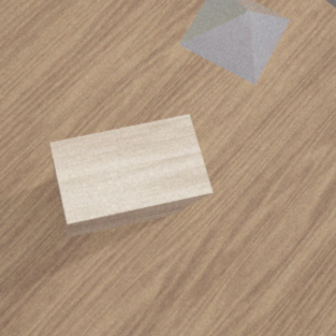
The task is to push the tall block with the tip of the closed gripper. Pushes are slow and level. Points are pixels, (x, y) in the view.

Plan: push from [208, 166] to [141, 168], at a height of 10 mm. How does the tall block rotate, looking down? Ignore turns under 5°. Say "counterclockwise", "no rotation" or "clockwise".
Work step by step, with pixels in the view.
In the view, it goes mostly left.
The center of mass is at [120, 184]. Projected to the push's height, it's at [115, 193].
The push's line passes above the center of mass.
Pushing left, above the center of mass, turns it counterclockwise.
Answer: counterclockwise
